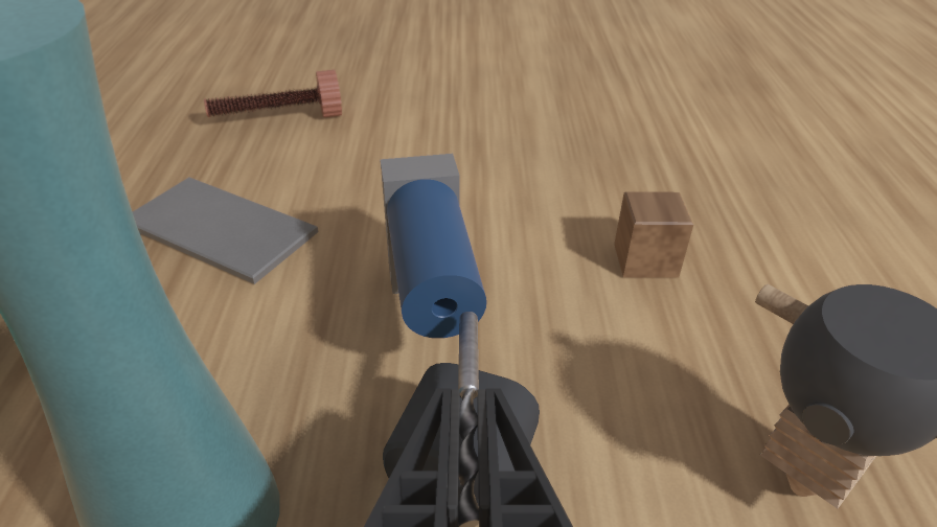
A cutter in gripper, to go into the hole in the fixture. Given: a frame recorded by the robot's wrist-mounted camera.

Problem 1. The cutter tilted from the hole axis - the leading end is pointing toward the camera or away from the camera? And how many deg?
Away, 7°
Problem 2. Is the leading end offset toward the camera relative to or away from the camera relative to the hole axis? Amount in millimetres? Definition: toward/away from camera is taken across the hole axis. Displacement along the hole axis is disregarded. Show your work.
Leading end at (468, 317), hole at (444, 308)
Gap along the axis ≈ 4.0 mm
Pushed straight in, it lands at (465, 305)
Its miss has a component of 2.4 px away from the camera
Scale that way ≈ 3.04 px/mm
Offset = 2.4 / 3.04 = 0.8 mm
So: Away, 0.8 mm
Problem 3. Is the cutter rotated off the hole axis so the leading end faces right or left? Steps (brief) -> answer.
Leading end at (468, 317)
50 mm back along its center line: (468, 501)
If it were straight, that would be at (518, 513)
The difference has a component of 45.4 px left
At about 5.75 px/mm, that's 45.4 / 5.75 = 7.9 mm
Its tail end leans asin(7.9 / 50) = 9° that way, so its leading end points right
So: Right
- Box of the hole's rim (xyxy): [432, 298, 456, 316]
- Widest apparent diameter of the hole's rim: 25 px
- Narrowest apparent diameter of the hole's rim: 18 px
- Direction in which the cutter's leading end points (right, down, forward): [0.00, -0.57, 0.82]
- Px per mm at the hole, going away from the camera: 3.0
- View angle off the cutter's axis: 39°
